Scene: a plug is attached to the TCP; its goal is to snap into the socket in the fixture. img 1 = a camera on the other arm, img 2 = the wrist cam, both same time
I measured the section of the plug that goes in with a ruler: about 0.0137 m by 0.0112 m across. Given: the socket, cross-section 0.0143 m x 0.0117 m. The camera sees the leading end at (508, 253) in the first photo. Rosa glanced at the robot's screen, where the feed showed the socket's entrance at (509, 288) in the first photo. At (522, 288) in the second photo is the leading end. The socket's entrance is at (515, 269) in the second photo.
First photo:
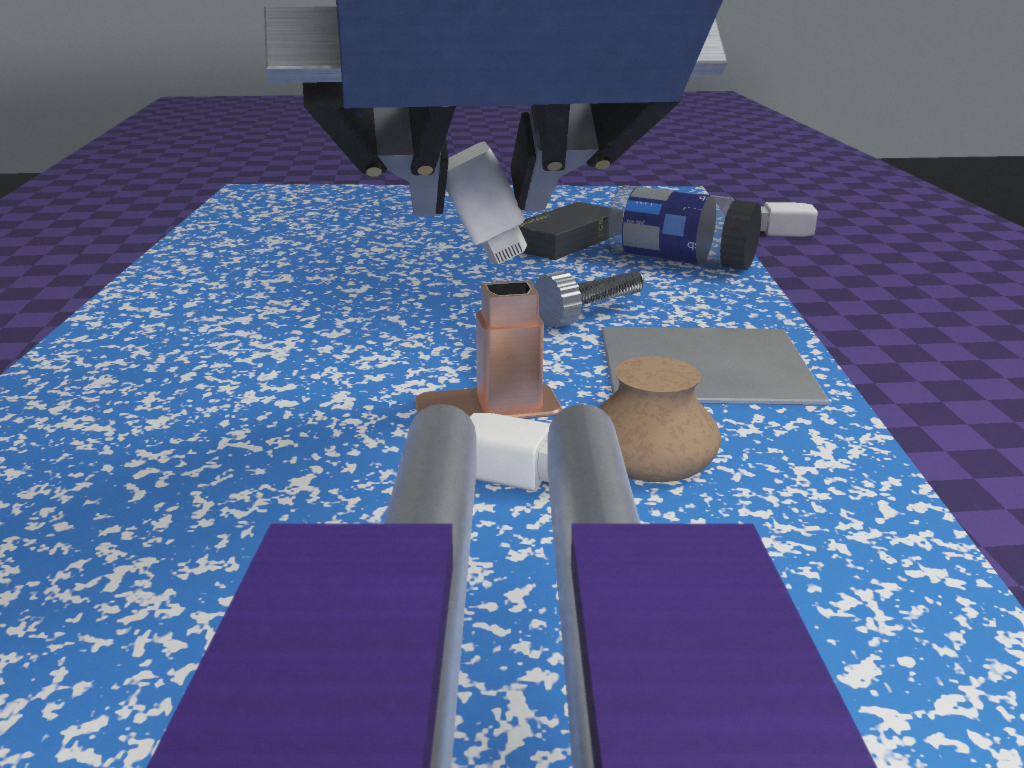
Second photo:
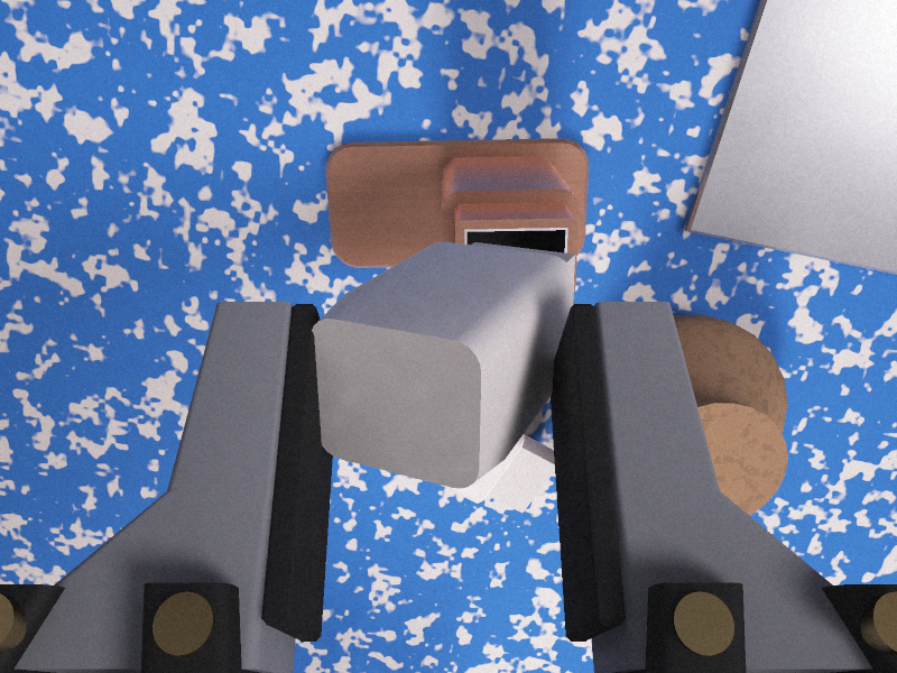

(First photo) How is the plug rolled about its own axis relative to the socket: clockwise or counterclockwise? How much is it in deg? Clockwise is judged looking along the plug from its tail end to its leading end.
clockwise, 1 degree
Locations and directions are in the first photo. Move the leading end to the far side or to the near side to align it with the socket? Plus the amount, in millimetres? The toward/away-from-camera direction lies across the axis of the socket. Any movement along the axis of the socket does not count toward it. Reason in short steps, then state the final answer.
The first photo: leading end at (508, 253), socket at (509, 288)
The second photo: leading end at (522, 288), socket at (515, 269)
Let g be the gap along the axis, d the offset away from the first photo's camera, and s the offset to the right in the first photo
s ≈ -0.3 mm
In the first photo it looks 12.1 mm out along the axis: 0.94 g + 0.34 d = 12.1
In the second photo it looks 2.7 mm out along the axis: 0.31 g - 0.85 d + 0.43 s = 2.7
Solving: g = 12.4 mm, d = 1.2 mm
Answer: near side, 1.2 mm
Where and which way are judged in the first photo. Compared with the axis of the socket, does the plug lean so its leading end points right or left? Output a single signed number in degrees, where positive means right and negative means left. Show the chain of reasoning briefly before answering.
Leading end at (508, 253)
30 mm back along its center line: (471, 174)
If it were straight, that would be at (508, 165)
The difference has a component of 37.1 px left
At about 3.05 px/mm, that's 37.1 / 3.05 = 12.2 mm
Its tail end leans asin(12.2 / 30) = 24° that way, so its leading end points right
Answer: 24
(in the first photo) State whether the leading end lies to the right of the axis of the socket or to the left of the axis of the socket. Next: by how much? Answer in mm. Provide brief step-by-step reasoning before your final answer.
Leading end at (508, 253), socket at (509, 288)
Gap along the axis ≈ 12.4 mm
Pushed straight in, it lands at (508, 287)
Its miss has a component of 0.9 px left
Scale that way ≈ 2.88 px/mm
Offset = 0.9 / 2.88 = 0.3 mm
Answer: left, 0.3 mm
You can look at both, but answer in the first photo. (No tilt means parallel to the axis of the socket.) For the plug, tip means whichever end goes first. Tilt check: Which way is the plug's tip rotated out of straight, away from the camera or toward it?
The tip is rotated 5° away from the camera.
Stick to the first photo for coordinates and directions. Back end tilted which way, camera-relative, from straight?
Toward the camera.
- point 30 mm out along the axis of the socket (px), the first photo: (509, 203)
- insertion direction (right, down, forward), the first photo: [0.00, 0.90, 0.43]
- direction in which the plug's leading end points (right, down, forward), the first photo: [0.40, 0.79, 0.46]
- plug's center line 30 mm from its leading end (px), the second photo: (423, 376)
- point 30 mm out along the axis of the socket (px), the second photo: (537, 349)
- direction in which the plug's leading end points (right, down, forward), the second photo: [0.42, -0.34, 0.84]
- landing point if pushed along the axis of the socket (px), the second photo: (515, 261)
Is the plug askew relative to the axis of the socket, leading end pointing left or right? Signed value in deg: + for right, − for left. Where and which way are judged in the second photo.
23
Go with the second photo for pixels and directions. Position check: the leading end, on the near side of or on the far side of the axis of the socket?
near side
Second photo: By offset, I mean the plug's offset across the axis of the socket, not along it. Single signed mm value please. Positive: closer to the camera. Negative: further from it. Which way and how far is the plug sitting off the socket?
1.2
